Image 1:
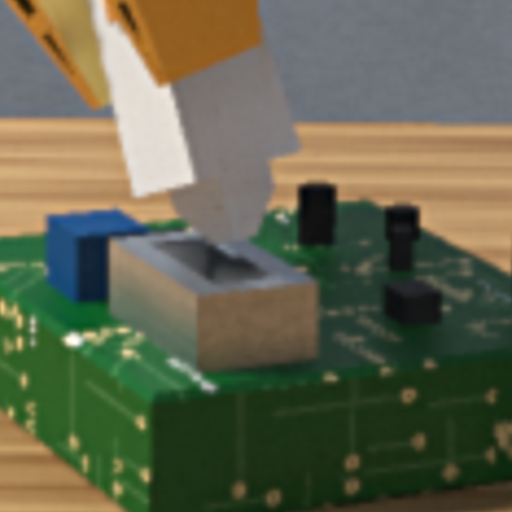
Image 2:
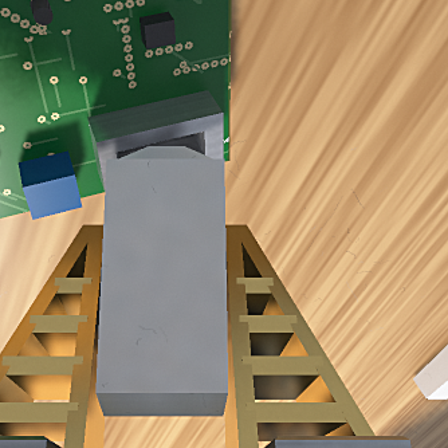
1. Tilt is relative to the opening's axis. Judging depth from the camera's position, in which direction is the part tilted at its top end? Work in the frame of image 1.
Away from the camera's position
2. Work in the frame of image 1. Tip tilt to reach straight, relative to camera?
13° away from the camera.
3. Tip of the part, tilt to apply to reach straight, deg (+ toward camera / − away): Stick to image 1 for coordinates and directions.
-13°
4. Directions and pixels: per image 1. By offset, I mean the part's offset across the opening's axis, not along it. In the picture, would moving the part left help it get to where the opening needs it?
Yes
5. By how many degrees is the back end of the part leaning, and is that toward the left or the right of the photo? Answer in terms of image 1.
16°, toward the left.
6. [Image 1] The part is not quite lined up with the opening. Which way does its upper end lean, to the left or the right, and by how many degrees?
To the left, 16°
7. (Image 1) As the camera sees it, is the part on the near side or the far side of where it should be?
the far side
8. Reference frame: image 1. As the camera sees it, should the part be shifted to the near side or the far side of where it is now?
the near side
